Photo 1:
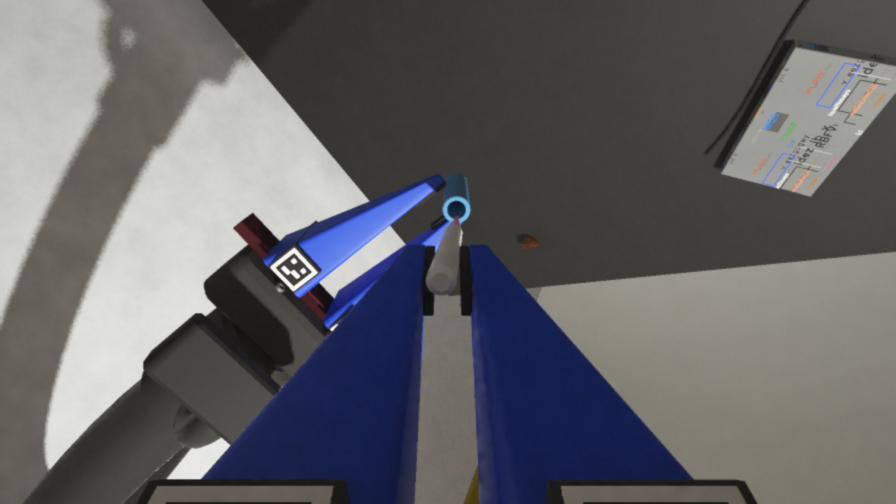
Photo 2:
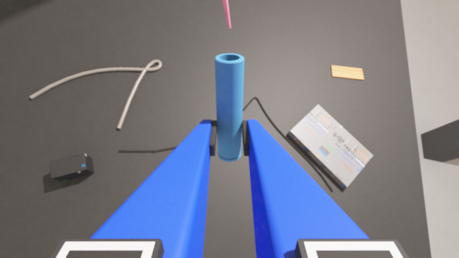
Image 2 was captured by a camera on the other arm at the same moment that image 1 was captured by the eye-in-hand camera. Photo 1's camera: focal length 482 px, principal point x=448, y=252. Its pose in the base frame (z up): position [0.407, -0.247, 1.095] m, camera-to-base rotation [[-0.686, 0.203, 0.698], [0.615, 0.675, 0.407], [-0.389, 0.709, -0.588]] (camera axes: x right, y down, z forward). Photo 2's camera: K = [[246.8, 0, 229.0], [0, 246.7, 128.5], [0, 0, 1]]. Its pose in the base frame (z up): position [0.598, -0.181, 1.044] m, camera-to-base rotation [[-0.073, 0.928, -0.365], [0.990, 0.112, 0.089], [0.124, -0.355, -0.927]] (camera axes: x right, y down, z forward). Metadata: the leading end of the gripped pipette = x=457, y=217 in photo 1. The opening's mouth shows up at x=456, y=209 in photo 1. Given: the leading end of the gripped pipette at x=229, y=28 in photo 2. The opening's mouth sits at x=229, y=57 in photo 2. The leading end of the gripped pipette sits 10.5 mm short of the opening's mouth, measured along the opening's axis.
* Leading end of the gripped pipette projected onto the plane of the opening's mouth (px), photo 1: x=457, y=209

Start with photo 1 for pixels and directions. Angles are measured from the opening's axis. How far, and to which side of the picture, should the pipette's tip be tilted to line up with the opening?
2° to the left

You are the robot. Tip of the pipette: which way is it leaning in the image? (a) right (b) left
a
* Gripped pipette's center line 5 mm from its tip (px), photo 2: x=227, y=13
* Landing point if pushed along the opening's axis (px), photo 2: x=229, y=57
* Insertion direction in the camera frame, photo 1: [0.01, -0.36, 0.93]
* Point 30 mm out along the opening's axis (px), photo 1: x=457, y=233
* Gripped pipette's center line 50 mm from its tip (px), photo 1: x=452, y=235

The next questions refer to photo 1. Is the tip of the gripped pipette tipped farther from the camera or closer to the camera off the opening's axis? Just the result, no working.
Farther
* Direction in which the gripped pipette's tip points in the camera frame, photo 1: [0.05, -0.18, 0.98]
